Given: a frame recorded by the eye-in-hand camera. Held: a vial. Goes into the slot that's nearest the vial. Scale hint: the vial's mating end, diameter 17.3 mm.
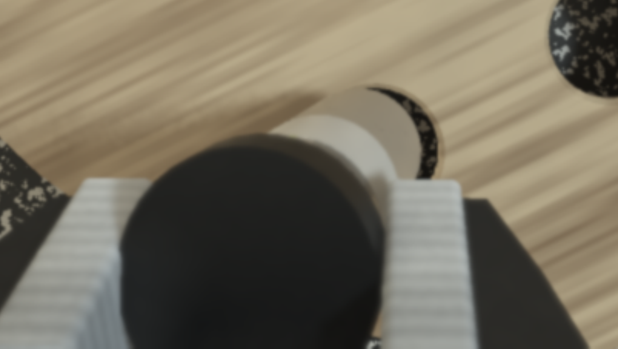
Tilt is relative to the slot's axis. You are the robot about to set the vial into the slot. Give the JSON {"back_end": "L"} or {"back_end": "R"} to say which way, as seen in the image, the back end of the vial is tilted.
{"back_end": "L"}

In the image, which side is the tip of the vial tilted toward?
Right

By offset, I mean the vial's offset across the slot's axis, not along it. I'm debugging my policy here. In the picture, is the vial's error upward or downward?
Upward

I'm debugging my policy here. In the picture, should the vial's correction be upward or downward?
Downward

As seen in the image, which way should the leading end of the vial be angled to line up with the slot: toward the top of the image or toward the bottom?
top

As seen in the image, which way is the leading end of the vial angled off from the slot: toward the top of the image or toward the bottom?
bottom

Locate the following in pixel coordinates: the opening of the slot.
(374, 153)

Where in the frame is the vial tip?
(359, 149)

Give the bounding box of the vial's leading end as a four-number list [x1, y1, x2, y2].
[305, 93, 415, 205]

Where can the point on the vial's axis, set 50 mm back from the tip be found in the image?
(245, 281)

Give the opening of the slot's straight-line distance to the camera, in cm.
12.7 cm

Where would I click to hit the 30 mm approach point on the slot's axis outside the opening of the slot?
(376, 222)

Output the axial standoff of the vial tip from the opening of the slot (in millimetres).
14.0 mm

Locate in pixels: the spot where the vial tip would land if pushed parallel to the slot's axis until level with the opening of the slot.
(360, 125)

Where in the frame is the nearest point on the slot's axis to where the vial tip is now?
(375, 181)
